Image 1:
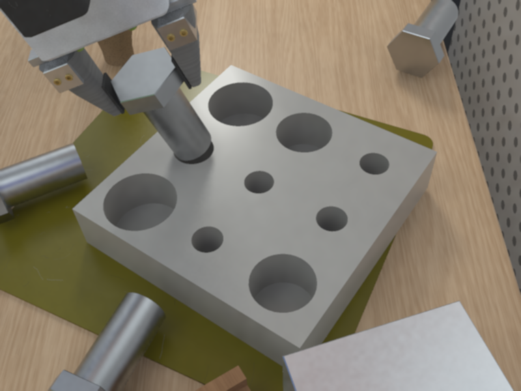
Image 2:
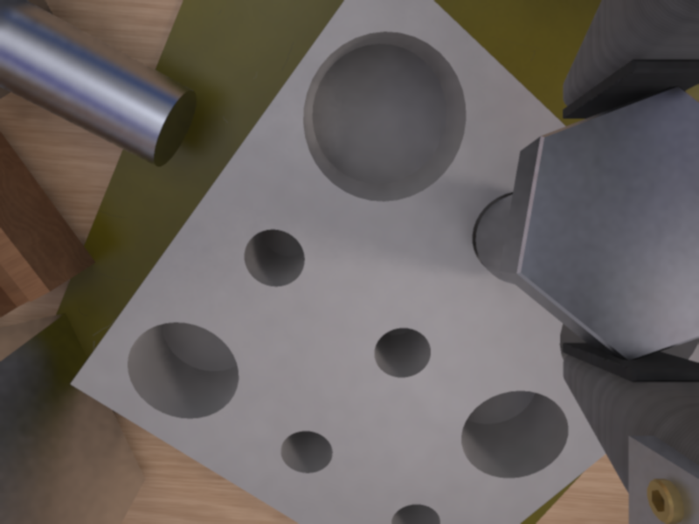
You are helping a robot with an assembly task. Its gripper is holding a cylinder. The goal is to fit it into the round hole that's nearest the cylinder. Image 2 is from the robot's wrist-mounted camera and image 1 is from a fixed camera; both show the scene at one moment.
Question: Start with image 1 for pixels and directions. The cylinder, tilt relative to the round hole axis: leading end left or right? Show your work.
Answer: Leading end at [192, 144]
50 mm back along its center line: [159, 97]
If it were straight, that would be at [183, 90]
The difference has a component of 24.8 px left
At about 1.54 px/mm, that's 24.8 / 1.54 = 16.1 mm
Its tail end leans asin(16.1 / 50) = 19° that way, so its leading end points right
Final answer: right
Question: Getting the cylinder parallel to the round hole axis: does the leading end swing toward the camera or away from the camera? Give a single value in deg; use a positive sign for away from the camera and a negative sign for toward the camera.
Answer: 0
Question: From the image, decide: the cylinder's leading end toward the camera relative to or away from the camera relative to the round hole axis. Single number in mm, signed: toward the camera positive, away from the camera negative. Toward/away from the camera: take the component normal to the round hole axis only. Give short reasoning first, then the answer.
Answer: Image 1: leading end at [192, 144], round hole at [193, 149]
Image 2: leading end at [521, 239], round hole at [516, 235]
Let g be the gap along the axis, d the offset away from image 1's camera, and s the offset to the right in image 1
s ≈ 0.0 mm
In image 1 it looks 3.6 mm out along the axis: 0.7 g + 0.71 d = 3.6
In image 2 it looks 0.1 mm across the axis (down is positive): -0.71 d + 0.7 s = 0.1
Solving: g = 5.3 mm, d = -0.1 mm
Final answer: 0.1
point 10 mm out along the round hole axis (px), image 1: [191, 139]
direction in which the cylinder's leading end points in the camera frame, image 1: [0.35, 0.54, 0.76]
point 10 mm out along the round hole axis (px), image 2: [527, 243]
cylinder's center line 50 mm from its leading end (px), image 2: [593, 231]
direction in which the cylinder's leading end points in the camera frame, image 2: [0.06, -0.01, 1.00]
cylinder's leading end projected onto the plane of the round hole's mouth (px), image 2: [516, 235]
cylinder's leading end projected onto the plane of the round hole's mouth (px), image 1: [193, 149]
